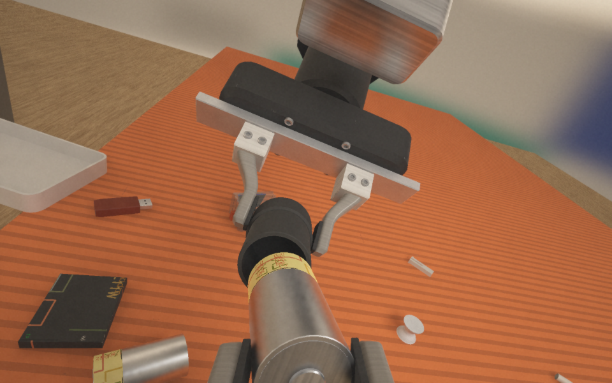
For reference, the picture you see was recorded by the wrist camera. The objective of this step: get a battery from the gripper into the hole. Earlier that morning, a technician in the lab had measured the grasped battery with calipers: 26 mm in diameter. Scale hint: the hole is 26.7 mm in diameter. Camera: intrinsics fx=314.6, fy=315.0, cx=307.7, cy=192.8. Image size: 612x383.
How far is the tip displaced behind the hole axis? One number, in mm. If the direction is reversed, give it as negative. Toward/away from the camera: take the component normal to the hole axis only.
3.8
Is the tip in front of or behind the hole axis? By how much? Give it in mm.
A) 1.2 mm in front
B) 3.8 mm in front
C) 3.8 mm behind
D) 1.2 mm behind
C
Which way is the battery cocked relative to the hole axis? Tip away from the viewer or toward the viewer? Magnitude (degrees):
away, 3.4°
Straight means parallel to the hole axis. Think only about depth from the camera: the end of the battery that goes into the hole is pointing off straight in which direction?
Away from the camera
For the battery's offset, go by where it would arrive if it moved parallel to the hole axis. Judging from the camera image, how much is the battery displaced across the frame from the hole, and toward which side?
3.6 mm toward the right
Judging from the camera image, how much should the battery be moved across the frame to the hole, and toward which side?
3.6 mm toward the left
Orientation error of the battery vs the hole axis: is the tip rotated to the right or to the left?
left
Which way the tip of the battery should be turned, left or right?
It should be turned to the right.
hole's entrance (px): (274, 266)
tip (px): (281, 282)
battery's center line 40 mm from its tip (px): (299, 354)
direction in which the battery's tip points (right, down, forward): [-0.20, -0.22, 0.95]
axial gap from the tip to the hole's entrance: 5.4 mm
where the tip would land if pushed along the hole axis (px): (282, 275)
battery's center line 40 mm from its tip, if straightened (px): (272, 360)
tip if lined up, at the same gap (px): (273, 273)
